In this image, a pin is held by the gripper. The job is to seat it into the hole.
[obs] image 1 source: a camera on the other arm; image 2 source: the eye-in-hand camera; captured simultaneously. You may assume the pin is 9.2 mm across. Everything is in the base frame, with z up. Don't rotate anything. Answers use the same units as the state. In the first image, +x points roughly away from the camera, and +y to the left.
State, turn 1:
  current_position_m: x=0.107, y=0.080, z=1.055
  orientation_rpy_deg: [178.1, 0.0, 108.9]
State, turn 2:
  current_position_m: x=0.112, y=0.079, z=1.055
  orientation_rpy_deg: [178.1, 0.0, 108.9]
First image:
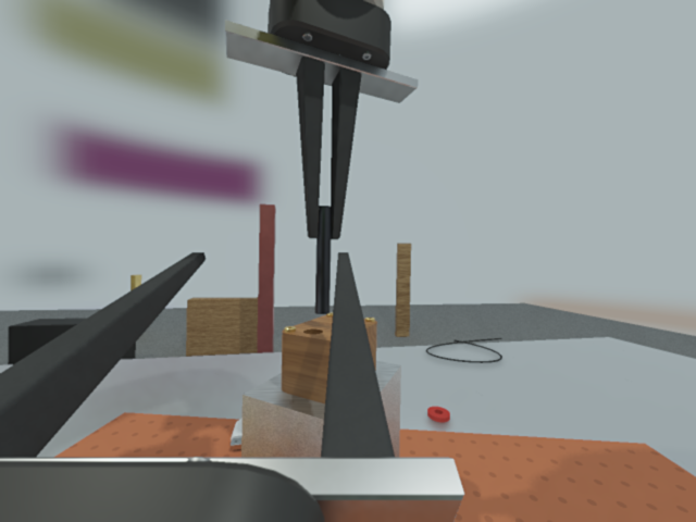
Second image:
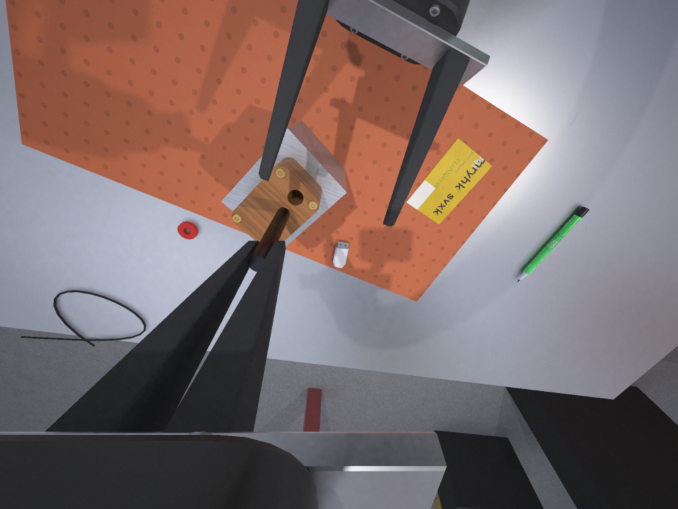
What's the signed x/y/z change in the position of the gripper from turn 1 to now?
x=0.005, y=-0.001, z=0.000
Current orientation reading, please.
[178.1, 0.0, 108.9]
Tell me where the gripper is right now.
x=0.112, y=0.079, z=1.055
